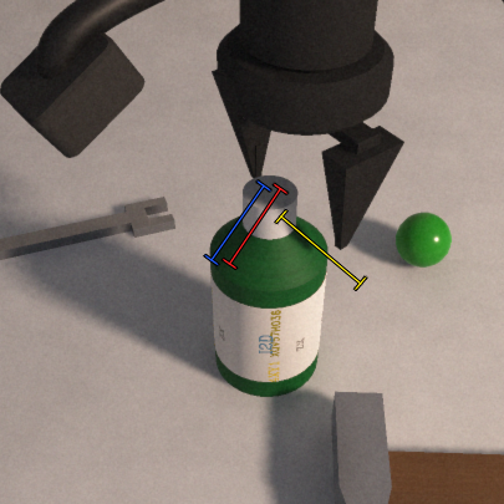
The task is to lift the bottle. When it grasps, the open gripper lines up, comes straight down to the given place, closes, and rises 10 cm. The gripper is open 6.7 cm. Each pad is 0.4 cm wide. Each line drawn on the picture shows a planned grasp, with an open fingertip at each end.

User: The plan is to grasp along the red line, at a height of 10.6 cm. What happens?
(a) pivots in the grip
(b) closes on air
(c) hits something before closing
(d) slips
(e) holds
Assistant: e
